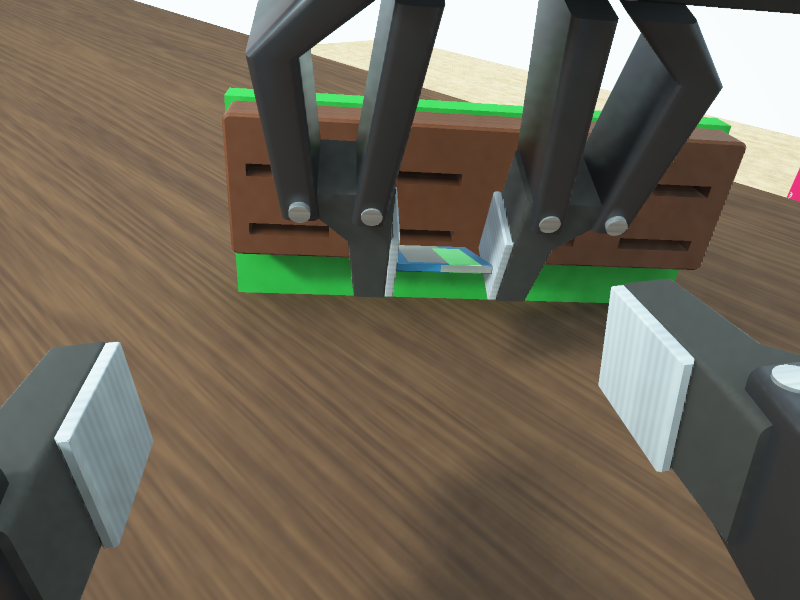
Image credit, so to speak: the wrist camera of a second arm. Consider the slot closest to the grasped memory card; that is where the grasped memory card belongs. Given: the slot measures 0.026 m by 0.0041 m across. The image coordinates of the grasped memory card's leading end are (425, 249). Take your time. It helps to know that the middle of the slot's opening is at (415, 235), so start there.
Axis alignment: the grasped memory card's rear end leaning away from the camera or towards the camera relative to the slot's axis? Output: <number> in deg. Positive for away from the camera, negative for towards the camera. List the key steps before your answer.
Leading end at (425, 249)
30 mm back along its center line: (443, 267)
If it were straight, that would be at (437, 303)
The difference has a component of 30.9 px towards the camera
At about 3.38 px/mm, that's 30.9 / 3.38 = 9.1 mm
Its rear end leans asin(9.1 / 30) = 18° that way, so its leading end points away from the camera
Answer: -18
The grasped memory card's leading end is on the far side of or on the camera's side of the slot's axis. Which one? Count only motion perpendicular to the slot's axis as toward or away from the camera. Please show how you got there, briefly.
Leading end at (425, 249), slot at (415, 235)
Gap along the axis ≈ 23.4 mm
Pushed straight in, it lands at (417, 216)
Its miss has a component of 17.8 px towards the camera
Scale that way ≈ 2.73 px/mm
Offset = 17.8 / 2.73 = 6.5 mm
Answer: Camera's side
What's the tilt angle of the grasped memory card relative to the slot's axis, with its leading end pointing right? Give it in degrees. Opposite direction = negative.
-6
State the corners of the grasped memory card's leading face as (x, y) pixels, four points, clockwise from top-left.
(384, 244), (464, 247), (464, 254), (384, 251)
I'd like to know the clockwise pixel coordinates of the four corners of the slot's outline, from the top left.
(377, 228), (454, 231), (453, 242), (376, 239)
